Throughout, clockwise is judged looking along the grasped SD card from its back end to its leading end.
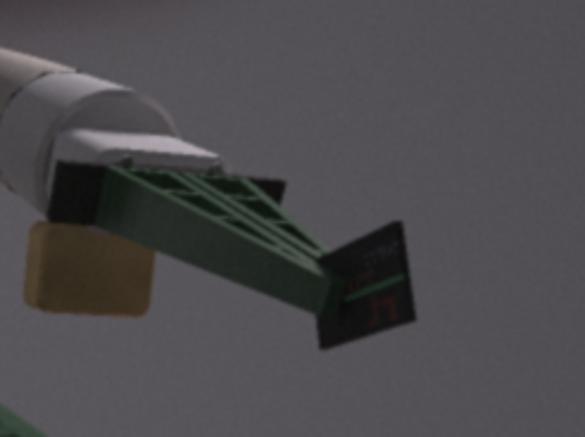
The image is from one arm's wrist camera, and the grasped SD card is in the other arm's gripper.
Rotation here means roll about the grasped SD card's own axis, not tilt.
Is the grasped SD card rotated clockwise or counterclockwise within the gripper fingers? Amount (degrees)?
clockwise, 3°
